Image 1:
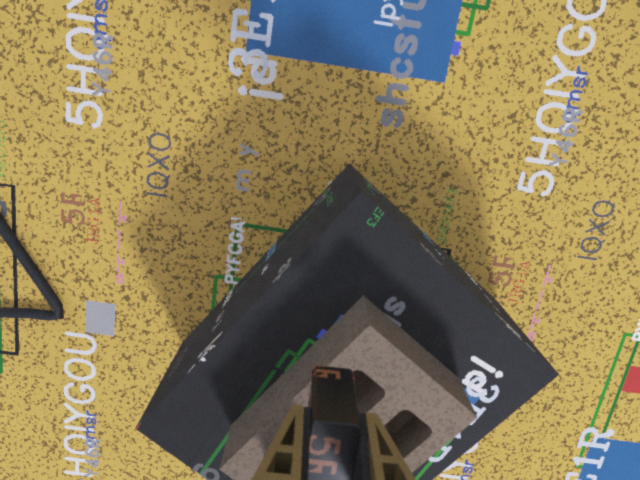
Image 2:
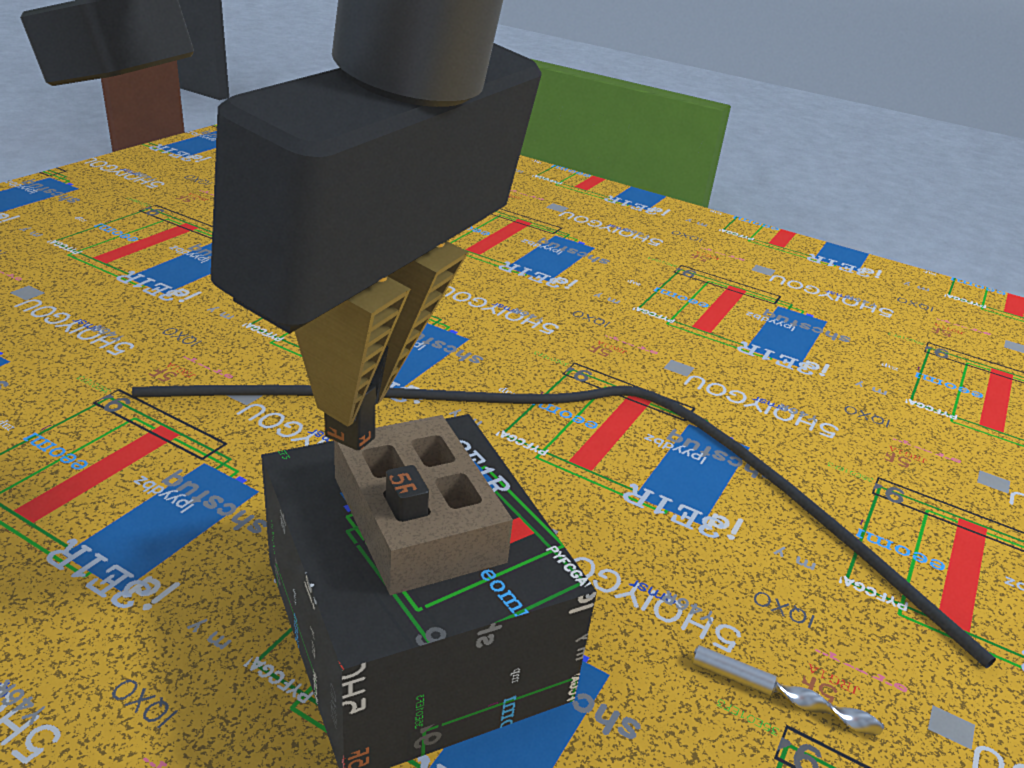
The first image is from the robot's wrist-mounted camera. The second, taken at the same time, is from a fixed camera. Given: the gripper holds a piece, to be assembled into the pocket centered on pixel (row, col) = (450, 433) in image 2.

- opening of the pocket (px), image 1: (398, 438)
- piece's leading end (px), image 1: (330, 393)
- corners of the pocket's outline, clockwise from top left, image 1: (362, 444), (405, 406), (435, 431), (392, 467)
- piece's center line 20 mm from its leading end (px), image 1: (331, 440)
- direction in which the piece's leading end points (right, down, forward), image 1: [0.01, -0.28, 0.96]
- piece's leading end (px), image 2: (350, 436)
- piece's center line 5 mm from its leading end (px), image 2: (349, 426)
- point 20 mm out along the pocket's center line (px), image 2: (435, 411)
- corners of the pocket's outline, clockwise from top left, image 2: (409, 440), (439, 434), (457, 461), (425, 468)
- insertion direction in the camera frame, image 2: [-0.09, 0.83, 0.54]
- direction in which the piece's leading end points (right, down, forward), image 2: [-0.09, 0.83, 0.54]
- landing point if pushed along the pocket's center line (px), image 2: (350, 462)
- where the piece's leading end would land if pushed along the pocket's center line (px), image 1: (329, 368)
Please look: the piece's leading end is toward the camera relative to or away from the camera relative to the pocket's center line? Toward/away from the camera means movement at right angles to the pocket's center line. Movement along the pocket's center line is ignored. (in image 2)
toward
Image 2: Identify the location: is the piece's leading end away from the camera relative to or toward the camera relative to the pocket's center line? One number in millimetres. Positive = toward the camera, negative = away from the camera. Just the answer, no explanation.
8.6
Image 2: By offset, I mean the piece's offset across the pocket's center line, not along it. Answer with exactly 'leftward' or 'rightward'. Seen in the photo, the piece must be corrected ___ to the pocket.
rightward
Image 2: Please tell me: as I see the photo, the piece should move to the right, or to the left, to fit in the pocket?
To the right
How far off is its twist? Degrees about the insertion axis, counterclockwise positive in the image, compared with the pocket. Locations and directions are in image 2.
+36
